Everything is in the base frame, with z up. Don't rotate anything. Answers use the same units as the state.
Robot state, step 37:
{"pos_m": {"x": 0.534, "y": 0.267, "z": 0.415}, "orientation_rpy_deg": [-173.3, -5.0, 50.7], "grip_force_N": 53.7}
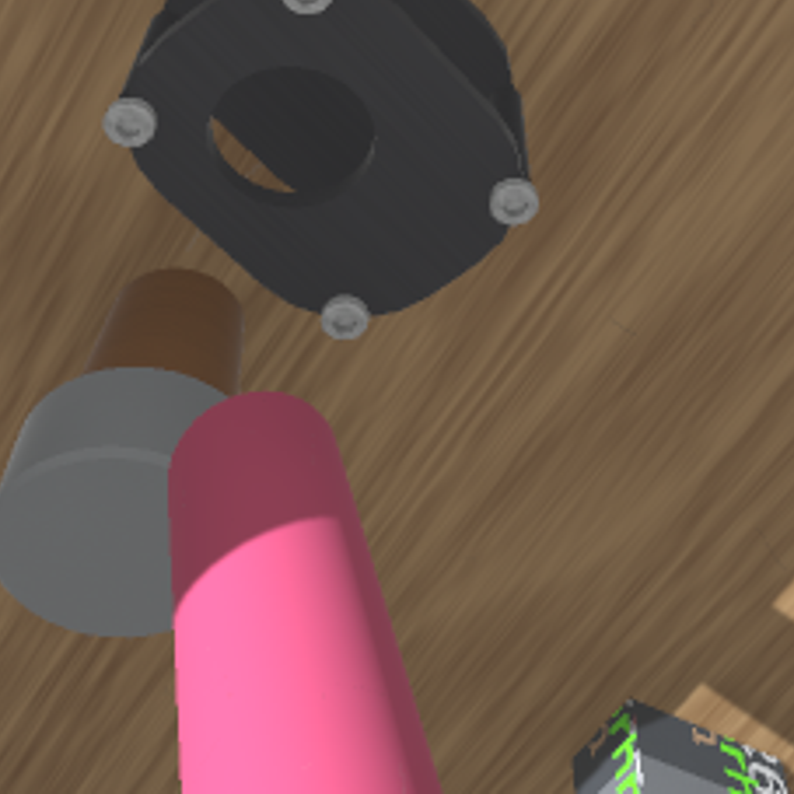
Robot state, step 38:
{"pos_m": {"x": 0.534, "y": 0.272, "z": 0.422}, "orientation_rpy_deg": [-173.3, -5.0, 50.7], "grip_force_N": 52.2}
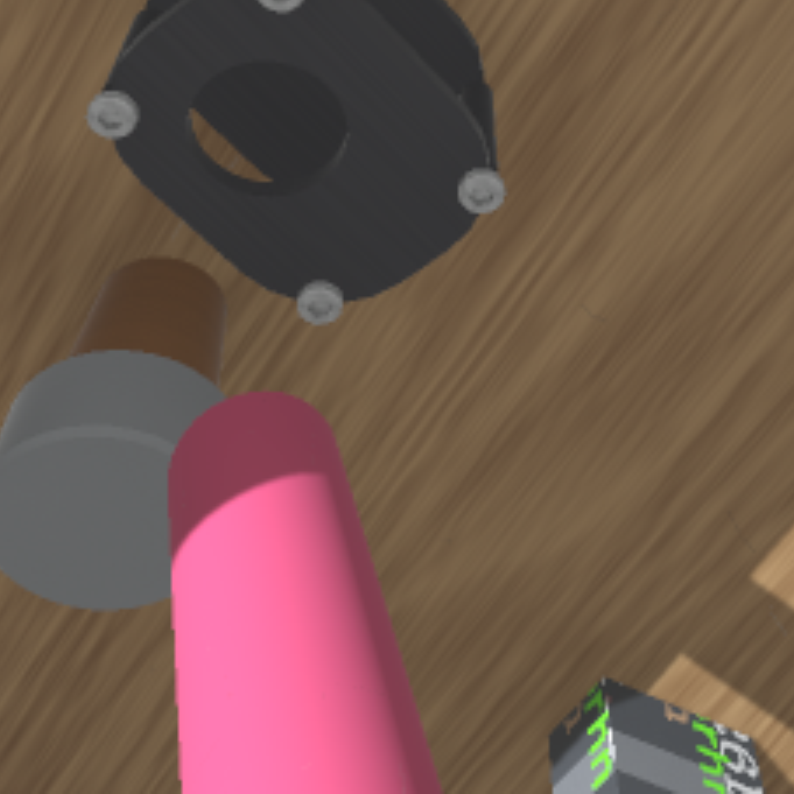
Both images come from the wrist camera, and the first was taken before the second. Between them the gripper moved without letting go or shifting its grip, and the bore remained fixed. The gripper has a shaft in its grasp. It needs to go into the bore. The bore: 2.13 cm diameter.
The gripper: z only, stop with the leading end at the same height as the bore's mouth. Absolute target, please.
{"x": 0.534, "y": 0.272, "z": 0.388}
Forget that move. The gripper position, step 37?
{"x": 0.534, "y": 0.267, "z": 0.415}
